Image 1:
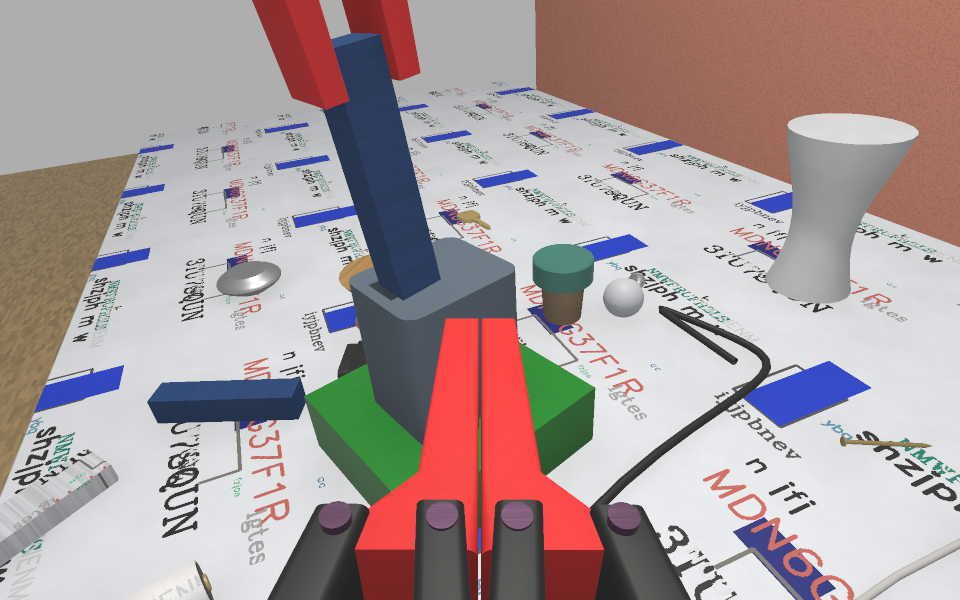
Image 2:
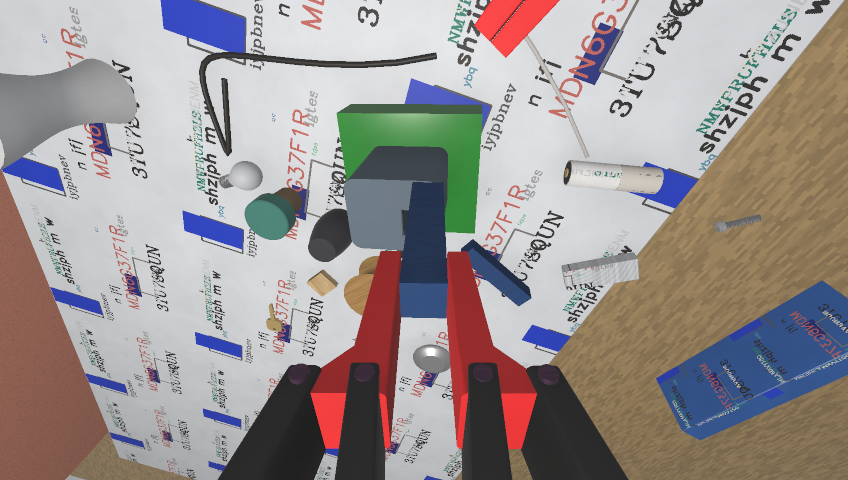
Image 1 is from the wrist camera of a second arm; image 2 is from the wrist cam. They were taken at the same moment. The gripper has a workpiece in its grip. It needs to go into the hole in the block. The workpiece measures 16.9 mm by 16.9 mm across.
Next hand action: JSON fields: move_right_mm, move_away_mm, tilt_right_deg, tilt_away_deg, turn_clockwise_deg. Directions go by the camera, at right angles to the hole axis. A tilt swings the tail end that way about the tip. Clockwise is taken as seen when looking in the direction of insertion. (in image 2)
{"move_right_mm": -1.6, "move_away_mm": 28.6, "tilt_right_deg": -6, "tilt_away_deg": 0, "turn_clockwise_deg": -1}
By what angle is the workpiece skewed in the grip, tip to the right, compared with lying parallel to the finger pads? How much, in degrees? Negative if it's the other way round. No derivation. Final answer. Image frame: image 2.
1
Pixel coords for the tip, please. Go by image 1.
(409, 282)
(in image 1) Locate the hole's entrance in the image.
(397, 283)
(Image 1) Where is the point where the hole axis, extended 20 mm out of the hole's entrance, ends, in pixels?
(390, 241)
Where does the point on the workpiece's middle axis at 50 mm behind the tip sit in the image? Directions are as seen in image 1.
(373, 154)
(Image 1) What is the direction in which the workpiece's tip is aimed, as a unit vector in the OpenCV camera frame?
[0.17, 0.81, 0.56]
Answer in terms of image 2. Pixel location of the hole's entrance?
(416, 224)
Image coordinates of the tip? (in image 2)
(427, 196)
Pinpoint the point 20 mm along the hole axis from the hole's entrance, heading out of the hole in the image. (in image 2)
(411, 240)
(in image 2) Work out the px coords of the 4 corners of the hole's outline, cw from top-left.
(401, 210), (430, 211), (430, 236), (403, 235)
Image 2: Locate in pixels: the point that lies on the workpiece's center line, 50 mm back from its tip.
(425, 246)
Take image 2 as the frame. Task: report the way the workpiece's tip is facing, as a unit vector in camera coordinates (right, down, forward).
[0.03, -0.55, 0.83]
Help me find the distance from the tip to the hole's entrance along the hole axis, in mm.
15.4 mm
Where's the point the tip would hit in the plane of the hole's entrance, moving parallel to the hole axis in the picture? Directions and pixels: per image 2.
(430, 185)
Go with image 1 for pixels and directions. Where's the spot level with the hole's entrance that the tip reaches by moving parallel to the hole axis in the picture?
(415, 316)
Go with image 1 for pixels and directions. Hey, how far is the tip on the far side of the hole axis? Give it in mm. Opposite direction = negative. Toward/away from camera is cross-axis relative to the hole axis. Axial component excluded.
-28.2
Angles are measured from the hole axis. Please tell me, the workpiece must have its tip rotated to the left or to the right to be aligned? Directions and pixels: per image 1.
To the left.
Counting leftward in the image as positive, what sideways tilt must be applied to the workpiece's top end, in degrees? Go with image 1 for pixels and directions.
-6°
